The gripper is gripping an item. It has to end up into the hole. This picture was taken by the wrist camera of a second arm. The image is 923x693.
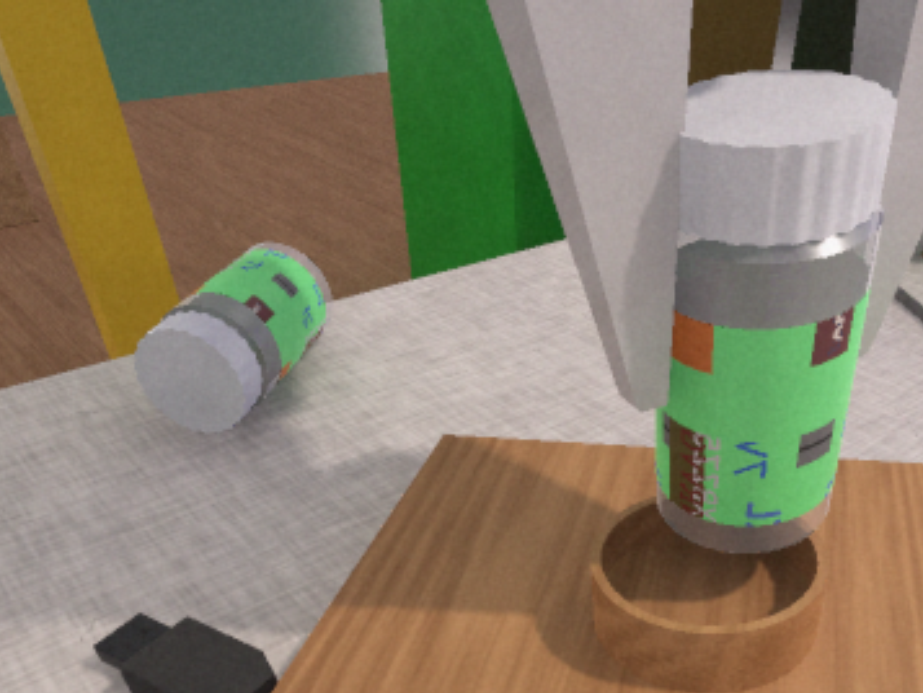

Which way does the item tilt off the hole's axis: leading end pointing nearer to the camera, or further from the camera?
Further
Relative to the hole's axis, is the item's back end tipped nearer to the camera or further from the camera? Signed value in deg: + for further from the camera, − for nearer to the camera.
-6
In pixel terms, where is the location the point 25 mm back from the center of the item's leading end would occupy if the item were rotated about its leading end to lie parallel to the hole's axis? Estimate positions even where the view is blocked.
x=752, y=384
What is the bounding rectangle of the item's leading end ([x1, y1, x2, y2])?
[666, 457, 817, 553]
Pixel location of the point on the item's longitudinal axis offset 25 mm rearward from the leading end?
x=750, y=391
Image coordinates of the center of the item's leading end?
x=741, y=502
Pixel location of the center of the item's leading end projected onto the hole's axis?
x=708, y=537
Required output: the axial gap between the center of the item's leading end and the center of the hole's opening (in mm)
4.1 mm
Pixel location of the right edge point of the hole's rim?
x=817, y=560
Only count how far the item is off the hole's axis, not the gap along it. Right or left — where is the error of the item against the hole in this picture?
Right
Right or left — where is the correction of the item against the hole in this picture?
Left
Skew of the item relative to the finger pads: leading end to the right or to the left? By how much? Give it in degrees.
Right, 6°
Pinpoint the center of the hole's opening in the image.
x=707, y=554
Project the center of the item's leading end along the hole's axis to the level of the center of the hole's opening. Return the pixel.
x=739, y=519
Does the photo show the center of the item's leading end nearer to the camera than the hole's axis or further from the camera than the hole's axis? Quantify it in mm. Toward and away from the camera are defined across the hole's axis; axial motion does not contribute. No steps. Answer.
Further, 12.1 mm
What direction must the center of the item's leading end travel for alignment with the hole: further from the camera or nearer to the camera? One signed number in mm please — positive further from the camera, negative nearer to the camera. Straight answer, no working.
-12.1
